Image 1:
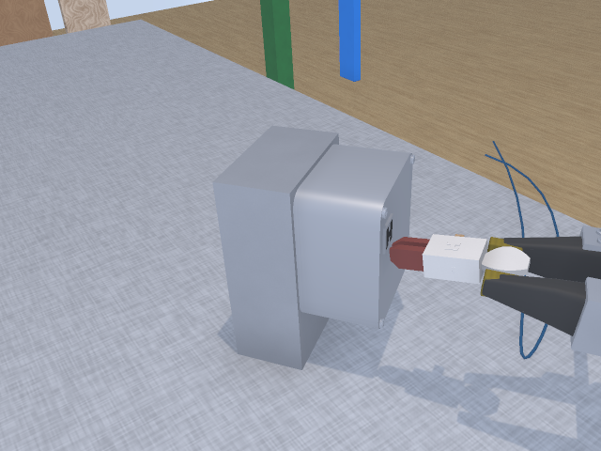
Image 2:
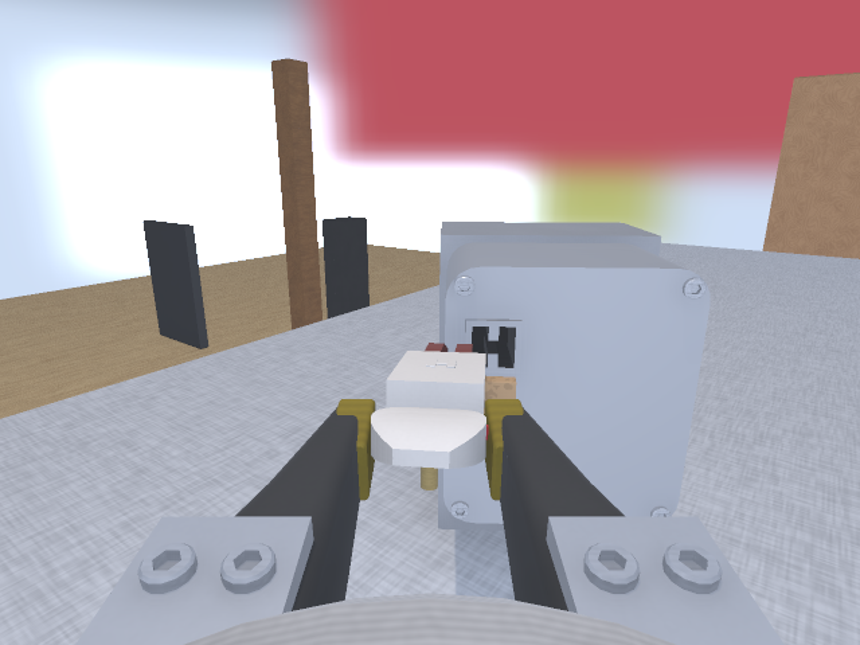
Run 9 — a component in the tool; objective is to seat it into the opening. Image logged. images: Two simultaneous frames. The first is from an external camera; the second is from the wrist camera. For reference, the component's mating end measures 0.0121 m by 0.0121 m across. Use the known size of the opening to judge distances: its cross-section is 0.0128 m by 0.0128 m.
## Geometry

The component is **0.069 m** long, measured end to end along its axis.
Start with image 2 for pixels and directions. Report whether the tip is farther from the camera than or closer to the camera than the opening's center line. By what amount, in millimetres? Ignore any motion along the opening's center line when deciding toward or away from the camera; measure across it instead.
1.1 mm farther
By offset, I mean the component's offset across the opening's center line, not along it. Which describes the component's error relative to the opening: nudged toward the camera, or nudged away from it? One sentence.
It's nudged away from the camera.
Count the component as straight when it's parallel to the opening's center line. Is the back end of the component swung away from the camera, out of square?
No
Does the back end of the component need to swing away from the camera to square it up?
Yes
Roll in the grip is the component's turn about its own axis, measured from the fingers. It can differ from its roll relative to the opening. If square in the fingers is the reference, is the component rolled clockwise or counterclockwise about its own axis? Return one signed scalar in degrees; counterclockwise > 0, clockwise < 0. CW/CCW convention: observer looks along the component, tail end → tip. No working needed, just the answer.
-1
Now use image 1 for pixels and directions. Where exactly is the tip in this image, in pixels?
(391, 251)
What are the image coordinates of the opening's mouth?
(389, 233)
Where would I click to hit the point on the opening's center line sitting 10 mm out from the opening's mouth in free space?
(407, 236)
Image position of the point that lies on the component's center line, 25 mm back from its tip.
(438, 256)
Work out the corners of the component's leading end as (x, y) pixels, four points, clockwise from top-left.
(393, 242), (394, 253), (390, 260), (388, 249)
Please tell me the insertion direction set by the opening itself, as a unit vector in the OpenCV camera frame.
[-0.93, -0.15, 0.33]
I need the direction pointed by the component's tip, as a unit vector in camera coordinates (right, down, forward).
[-0.89, -0.08, 0.45]
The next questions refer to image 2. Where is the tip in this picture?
(451, 360)
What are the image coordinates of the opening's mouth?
(493, 347)
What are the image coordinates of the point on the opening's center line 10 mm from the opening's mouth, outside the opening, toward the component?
(495, 359)
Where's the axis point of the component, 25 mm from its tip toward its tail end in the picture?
(444, 384)
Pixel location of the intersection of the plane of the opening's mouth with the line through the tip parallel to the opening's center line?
(451, 355)
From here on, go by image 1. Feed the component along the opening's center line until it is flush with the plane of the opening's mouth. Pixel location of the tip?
(383, 250)
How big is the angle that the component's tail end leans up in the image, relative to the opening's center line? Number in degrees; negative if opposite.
4
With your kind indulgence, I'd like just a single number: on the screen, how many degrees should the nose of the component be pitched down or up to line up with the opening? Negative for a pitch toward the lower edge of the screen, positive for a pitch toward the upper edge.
+4°
